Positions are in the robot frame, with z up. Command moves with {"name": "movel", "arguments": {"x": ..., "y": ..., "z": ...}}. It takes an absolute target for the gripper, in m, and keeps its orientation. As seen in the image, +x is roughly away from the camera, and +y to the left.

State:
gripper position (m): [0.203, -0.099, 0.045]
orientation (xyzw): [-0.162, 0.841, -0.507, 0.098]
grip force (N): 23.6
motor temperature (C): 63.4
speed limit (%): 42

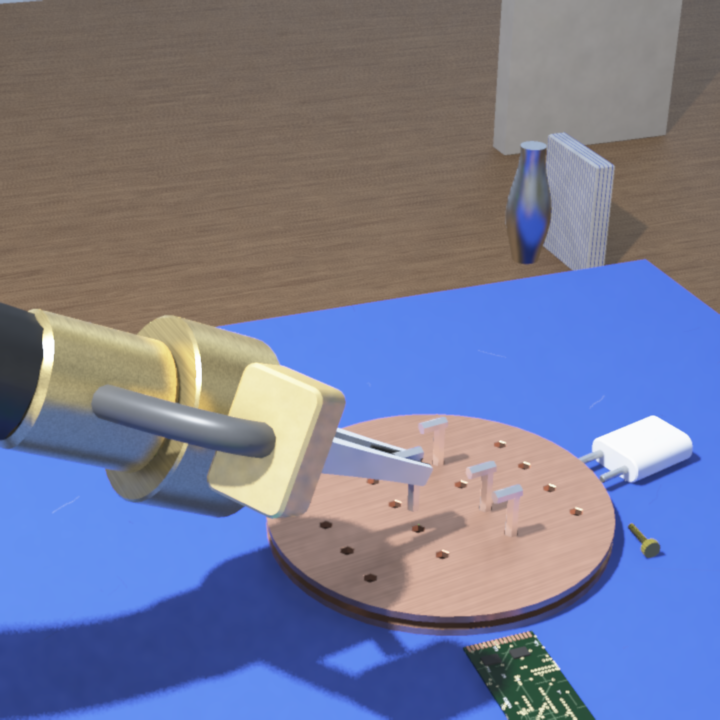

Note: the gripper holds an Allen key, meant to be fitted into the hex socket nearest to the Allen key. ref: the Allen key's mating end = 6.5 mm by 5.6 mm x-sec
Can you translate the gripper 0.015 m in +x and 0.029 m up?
{"name": "movel", "arguments": {"x": 0.218, "y": -0.099, "z": 0.074}}
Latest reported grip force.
23.6 N
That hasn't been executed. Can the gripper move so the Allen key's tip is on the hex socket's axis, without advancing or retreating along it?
{"name": "movel", "arguments": {"x": 0.203, "y": -0.102, "z": 0.045}}
